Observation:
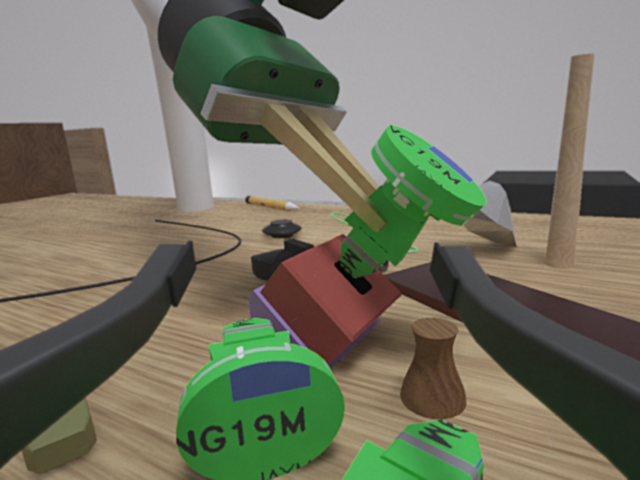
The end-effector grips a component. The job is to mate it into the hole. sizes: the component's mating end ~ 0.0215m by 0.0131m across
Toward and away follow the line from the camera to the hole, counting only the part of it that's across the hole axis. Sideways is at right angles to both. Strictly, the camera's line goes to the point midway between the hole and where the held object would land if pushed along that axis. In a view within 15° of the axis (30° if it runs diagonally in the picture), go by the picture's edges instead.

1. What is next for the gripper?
Swing the component's rear end 2° to the right, pivoting on its tip. Turn it 3° clockwise, as seen from its rear end. Shift the component 4 mm to the right and 2 mm toward the viewer. Then push it straight in.

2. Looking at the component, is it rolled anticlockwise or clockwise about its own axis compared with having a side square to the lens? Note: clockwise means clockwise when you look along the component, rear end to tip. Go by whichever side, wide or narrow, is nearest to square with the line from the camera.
clockwise

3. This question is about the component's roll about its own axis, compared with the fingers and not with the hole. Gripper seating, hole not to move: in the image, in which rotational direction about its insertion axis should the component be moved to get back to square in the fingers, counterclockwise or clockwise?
Clockwise

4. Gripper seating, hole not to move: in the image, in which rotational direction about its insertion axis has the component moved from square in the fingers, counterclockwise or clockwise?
Counterclockwise
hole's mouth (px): (353, 275)
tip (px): (350, 268)
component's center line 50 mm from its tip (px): (409, 195)
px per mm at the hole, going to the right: 2.0
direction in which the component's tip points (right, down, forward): [-0.49, 0.68, 0.55]
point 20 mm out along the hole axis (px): (376, 250)
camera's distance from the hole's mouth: 20.6 cm
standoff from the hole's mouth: 1 mm
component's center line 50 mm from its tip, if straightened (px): (412, 198)
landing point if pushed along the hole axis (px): (349, 269)
